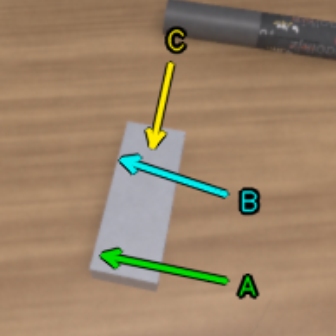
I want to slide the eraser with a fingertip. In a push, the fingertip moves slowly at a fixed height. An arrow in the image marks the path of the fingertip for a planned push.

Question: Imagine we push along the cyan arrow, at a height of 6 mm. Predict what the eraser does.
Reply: It slides, and turns counterclockwise by about 45° (seen from above).

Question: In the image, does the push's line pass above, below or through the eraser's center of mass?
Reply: Above it

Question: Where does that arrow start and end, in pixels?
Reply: From (225, 194) to (122, 160)
